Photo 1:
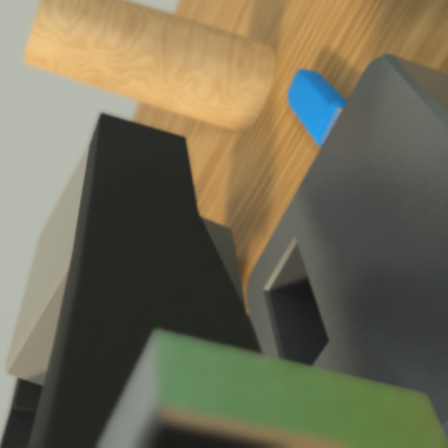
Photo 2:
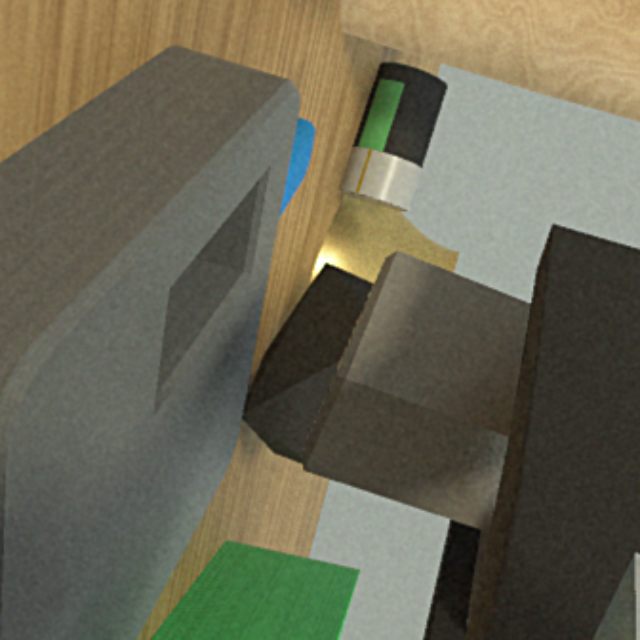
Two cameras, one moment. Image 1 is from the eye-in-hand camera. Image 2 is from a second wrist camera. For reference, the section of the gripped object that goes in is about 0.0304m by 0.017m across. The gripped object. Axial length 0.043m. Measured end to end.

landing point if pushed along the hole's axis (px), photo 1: (300, 316)

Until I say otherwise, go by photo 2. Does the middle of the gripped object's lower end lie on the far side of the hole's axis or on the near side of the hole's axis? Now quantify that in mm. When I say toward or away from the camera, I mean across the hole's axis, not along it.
near side, 1.2 mm

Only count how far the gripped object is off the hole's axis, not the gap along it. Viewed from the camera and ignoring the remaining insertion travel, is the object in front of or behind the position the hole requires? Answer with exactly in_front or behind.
in_front
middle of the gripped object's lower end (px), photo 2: (346, 348)

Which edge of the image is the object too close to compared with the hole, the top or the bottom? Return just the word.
bottom

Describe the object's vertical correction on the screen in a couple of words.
Move it up

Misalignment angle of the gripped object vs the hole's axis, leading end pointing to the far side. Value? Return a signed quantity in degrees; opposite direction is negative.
-6

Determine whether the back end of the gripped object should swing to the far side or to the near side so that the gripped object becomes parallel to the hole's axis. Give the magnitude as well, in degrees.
near side, 6°

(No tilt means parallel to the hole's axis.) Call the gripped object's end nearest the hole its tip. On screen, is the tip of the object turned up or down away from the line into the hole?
up

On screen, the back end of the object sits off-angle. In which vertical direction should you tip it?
Up
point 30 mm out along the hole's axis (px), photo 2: (426, 336)
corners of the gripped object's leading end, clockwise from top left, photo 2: (385, 257), (335, 375), (300, 455), (354, 327)
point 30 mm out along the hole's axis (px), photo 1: (180, 283)
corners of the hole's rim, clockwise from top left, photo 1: (293, 240), (326, 340), (289, 393), (265, 289)
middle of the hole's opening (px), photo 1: (291, 311)
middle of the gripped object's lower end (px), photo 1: (225, 297)
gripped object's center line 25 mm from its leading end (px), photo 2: (508, 408)
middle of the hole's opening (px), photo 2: (216, 280)
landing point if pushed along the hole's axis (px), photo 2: (203, 311)

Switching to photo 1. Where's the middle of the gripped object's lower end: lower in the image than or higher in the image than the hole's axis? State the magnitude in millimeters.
lower, 0.6 mm

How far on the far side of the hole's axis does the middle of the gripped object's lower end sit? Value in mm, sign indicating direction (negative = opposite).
-4.7

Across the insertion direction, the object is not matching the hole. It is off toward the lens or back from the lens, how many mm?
Toward the lens, 4.7 mm.
